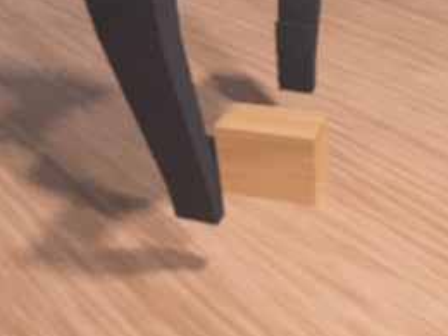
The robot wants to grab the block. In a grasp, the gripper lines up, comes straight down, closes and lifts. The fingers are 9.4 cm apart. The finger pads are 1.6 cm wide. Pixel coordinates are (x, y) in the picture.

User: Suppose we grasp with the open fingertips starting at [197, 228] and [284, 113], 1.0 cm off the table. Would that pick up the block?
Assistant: Yes
